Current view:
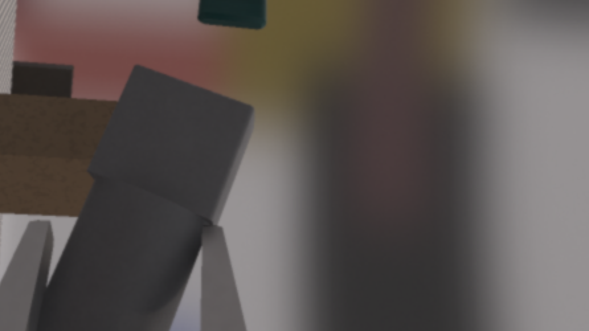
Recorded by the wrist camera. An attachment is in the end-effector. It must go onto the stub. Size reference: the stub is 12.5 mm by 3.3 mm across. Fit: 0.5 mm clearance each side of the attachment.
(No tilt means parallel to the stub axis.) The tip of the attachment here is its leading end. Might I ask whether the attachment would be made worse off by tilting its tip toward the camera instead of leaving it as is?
Yes

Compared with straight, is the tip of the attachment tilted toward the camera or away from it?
The tip is tilted 21° toward the camera.

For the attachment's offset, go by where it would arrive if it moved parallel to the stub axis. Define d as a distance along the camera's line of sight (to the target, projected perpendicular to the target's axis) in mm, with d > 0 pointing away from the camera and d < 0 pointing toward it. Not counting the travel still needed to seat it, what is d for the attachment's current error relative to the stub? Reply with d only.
2.3

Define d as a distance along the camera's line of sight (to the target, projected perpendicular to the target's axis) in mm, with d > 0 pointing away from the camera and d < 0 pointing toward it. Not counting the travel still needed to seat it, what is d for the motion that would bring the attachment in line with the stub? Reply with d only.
-2.3

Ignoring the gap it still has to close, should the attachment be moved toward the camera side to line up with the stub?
Yes

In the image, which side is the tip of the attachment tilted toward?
Right

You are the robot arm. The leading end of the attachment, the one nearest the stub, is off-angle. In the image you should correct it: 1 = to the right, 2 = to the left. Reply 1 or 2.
2

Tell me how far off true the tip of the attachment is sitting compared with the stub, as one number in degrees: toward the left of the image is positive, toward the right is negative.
-17°

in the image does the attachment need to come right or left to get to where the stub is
right
